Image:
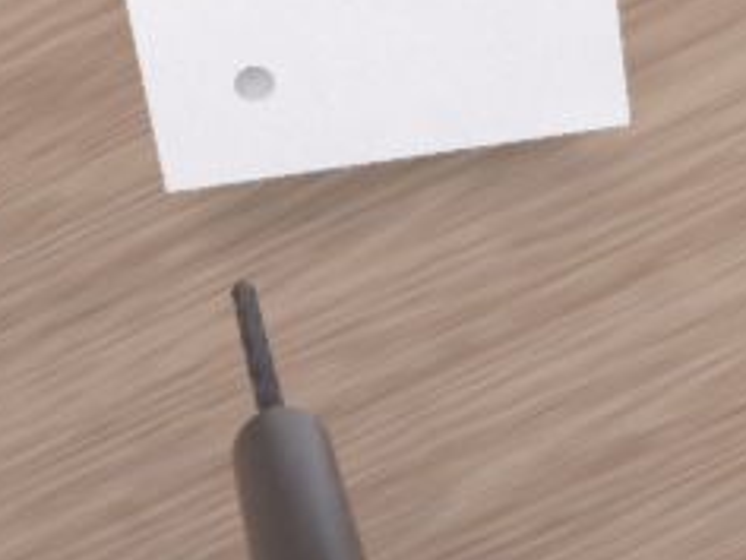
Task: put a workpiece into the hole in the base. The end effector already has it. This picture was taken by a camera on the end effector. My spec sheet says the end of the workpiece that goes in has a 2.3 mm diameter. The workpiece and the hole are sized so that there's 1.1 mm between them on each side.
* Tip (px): [240, 281]
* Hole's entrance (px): [254, 84]
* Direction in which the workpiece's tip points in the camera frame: [-0.13, -0.12, 0.98]
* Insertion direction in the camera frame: [-0.05, -0.41, 0.91]

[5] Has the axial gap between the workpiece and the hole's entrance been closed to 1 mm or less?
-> No
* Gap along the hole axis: 0.0326 m
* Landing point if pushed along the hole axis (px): [240, 100]

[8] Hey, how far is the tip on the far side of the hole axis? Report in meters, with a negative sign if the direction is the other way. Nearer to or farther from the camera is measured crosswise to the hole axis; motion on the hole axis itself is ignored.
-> 0.0020

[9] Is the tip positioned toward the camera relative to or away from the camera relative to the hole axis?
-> Away

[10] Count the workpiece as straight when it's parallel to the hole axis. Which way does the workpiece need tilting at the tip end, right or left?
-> Right

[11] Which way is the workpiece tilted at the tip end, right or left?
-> Left

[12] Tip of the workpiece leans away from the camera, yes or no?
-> Yes
